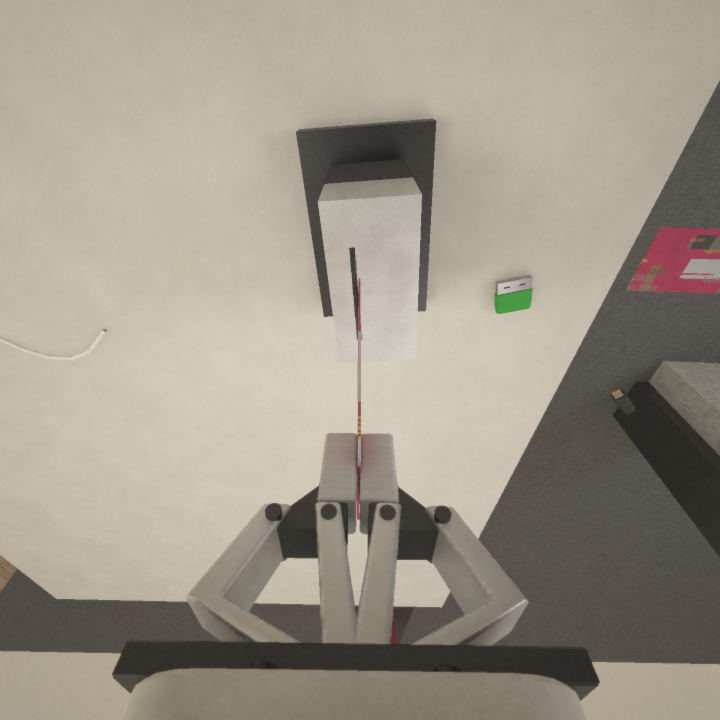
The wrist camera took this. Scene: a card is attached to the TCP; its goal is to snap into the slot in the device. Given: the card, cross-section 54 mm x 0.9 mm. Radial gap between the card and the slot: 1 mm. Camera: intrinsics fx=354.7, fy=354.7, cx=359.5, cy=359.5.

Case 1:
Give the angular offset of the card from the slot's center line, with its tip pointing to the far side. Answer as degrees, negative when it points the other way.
-5

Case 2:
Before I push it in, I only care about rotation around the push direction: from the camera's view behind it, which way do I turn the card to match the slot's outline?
Counterclockwise

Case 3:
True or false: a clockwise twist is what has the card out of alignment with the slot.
True

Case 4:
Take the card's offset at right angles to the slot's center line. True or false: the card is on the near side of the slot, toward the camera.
False

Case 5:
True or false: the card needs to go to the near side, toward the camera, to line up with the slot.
True
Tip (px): (358, 324)
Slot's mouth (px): (356, 297)
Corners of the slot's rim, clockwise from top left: (349, 248), (354, 247), (361, 339), (357, 339)
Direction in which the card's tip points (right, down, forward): [0.00, -0.69, 0.73]
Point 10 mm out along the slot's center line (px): (355, 307)
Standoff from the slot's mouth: 23 mm
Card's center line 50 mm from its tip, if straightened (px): (358, 393)
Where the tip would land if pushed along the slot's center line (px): (359, 303)
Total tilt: 5°
